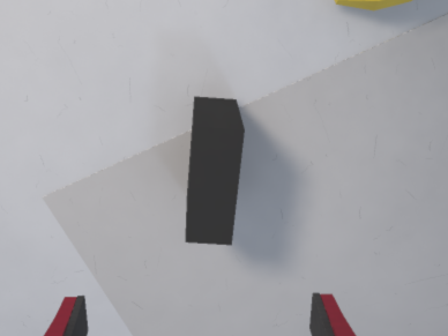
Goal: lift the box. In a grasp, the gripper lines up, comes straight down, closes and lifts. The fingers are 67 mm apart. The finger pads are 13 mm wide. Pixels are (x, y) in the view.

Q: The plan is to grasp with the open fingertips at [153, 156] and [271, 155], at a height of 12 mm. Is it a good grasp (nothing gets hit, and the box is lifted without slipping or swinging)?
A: Yes.
